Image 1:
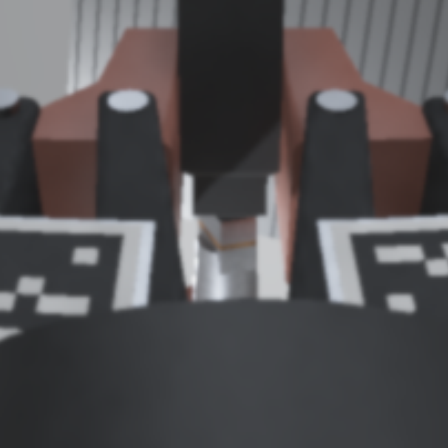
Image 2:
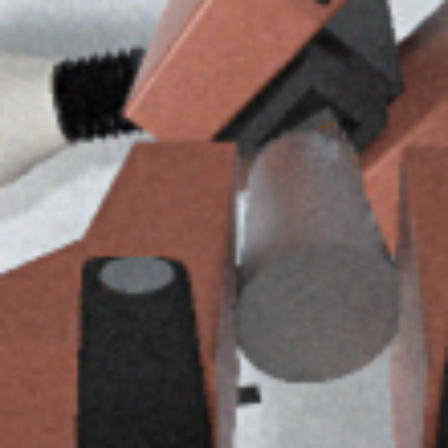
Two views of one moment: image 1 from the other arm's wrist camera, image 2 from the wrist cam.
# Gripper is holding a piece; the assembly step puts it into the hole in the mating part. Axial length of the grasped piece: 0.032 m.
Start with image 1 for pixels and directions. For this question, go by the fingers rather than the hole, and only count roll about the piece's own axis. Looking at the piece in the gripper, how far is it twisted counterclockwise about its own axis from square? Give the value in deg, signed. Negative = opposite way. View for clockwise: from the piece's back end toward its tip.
31

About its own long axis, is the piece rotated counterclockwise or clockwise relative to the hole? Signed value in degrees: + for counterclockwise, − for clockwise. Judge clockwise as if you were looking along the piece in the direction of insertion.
-20

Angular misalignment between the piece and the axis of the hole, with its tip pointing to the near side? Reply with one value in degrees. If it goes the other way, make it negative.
-4

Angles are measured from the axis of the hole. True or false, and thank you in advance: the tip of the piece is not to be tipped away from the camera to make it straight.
True

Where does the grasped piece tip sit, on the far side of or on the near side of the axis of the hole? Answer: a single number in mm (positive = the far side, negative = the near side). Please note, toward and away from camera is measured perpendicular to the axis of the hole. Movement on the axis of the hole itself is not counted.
0.0
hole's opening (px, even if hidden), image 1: (229, 193)
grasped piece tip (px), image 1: (226, 207)
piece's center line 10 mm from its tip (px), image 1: (226, 265)
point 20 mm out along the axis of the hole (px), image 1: (228, 303)
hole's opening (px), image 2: (300, 146)
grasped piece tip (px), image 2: (298, 155)
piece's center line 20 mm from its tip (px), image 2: (310, 246)
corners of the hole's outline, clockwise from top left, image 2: (311, 88), (360, 126), (289, 202), (240, 166)
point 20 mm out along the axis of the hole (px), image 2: (301, 247)
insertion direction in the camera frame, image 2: [-0.02, -0.40, 0.92]
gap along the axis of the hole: 2.3 mm
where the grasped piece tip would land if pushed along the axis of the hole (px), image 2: (297, 144)
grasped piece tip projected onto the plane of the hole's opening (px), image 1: (227, 193)

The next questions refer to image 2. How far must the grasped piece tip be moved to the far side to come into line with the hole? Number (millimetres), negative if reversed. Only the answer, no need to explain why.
0.2
